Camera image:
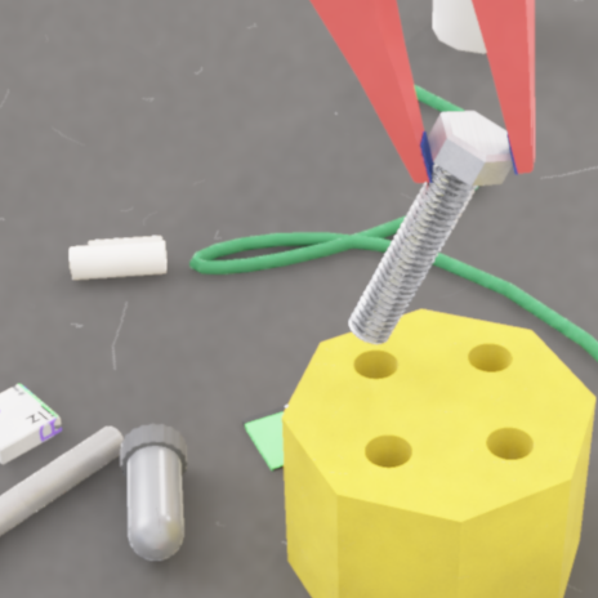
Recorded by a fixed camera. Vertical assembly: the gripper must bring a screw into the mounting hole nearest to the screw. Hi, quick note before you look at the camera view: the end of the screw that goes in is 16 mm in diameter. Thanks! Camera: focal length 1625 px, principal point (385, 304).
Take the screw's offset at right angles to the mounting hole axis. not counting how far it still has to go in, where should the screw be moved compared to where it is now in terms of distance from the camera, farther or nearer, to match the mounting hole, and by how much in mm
nearer, 1 mm
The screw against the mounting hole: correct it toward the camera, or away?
toward the camera
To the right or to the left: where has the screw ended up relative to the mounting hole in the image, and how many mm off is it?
To the left, 3 mm
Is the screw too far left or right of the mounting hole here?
left
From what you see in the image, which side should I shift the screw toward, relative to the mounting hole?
The right
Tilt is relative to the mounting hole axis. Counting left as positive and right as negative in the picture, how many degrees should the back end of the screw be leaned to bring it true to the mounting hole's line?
24°
